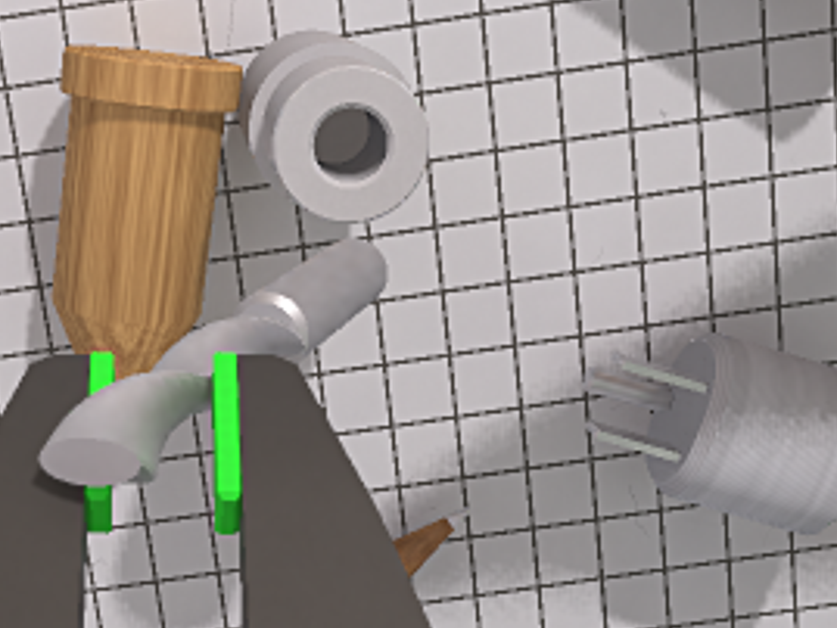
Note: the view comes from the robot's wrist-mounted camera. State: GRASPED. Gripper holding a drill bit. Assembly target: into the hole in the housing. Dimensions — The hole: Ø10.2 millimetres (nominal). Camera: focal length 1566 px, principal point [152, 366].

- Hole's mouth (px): [351, 146]
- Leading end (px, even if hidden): [355, 271]
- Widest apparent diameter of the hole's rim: 76 px
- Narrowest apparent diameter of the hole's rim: 73 px
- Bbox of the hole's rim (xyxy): [313, 108, 388, 183]
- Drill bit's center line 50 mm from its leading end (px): [230, 360]
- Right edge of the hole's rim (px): [388, 146]
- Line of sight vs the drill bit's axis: 18°
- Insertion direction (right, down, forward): [0.01, -0.25, 0.97]
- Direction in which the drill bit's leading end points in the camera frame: [0.37, -0.23, 0.90]

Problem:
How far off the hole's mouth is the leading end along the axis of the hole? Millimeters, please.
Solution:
Can't tell exactly when looking along the axis: probably 9 to 32 mm. A look from the side would settle it.
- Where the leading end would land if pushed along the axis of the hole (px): [341, 249]
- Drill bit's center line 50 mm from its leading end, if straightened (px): [415, 370]

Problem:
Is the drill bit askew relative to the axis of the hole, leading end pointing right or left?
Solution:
Right

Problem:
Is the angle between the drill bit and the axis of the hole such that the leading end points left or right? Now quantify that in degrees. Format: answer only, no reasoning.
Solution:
Right, 21°

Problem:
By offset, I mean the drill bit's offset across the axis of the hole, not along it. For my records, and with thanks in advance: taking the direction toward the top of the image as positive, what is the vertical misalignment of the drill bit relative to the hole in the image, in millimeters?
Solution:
-14 mm

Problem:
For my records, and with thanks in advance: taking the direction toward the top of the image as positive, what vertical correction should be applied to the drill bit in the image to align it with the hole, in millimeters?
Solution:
+14 mm
